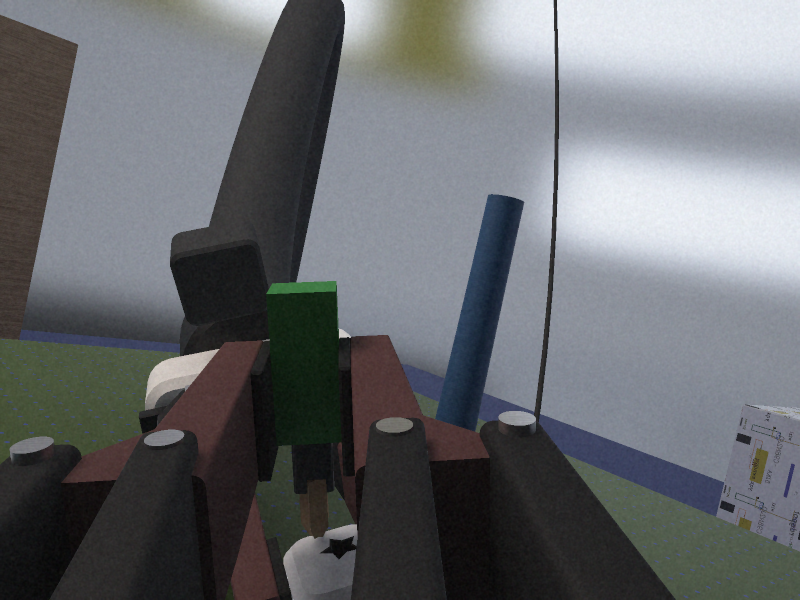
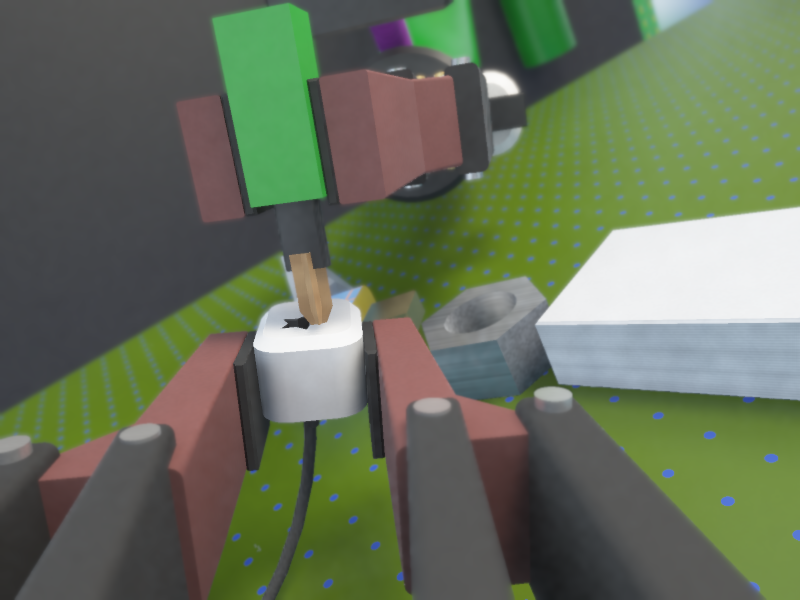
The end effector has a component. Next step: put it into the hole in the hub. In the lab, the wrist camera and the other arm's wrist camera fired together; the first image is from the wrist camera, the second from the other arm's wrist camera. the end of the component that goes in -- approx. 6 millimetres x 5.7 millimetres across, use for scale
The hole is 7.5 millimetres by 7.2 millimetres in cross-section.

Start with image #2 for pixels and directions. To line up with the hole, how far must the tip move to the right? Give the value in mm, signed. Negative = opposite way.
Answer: -3.4

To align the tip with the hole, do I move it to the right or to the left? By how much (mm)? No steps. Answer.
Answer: Left, 3.4 mm

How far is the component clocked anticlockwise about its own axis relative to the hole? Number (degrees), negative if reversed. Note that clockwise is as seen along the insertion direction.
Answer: -14

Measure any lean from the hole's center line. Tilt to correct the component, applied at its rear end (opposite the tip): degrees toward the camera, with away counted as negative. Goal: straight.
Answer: 4°

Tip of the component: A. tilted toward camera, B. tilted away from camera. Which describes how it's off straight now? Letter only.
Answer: A

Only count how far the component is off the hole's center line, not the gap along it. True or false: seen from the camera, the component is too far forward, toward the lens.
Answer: True

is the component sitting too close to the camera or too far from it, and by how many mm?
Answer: too close to the camera, 5.0 mm

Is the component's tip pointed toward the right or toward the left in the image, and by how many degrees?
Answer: Toward the right, 5°

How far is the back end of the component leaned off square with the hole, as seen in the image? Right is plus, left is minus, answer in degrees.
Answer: -5°
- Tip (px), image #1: [317, 535]
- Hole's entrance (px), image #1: [340, 546]
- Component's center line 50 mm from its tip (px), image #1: [303, 301]
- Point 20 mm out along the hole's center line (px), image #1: [326, 455]
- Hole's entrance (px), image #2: [300, 322]
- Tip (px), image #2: [319, 322]
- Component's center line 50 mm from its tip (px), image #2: [265, 34]
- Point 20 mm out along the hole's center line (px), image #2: [289, 219]
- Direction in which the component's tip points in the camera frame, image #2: [0.15, 0.96, 0.25]
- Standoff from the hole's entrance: 1.3 mm
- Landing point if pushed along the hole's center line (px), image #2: [319, 329]
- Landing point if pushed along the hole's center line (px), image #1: [318, 540]
